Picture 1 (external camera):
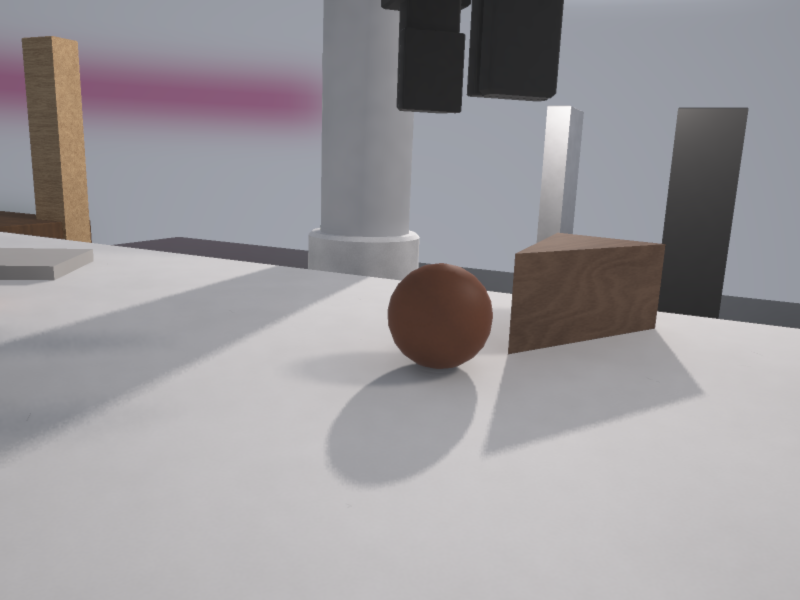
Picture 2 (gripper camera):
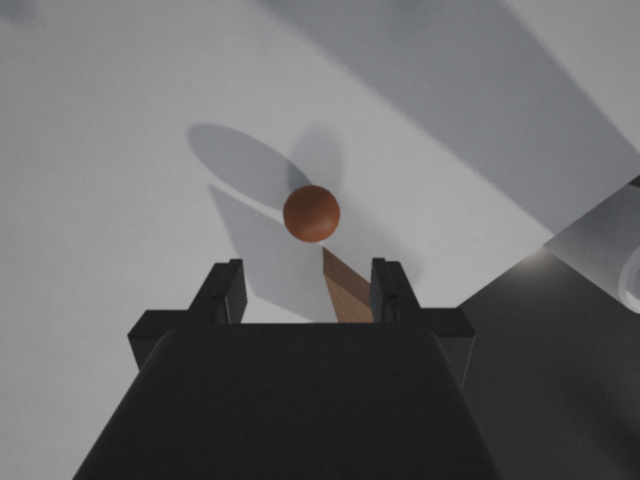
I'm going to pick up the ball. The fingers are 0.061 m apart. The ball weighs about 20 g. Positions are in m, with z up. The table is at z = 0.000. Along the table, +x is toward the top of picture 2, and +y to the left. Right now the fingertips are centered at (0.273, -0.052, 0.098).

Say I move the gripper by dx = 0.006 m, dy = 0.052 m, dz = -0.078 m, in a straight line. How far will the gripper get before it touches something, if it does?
About 0.070 m

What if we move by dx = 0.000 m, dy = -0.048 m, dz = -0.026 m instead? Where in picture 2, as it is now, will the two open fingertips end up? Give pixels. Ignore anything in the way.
(340, 255) and (449, 254)
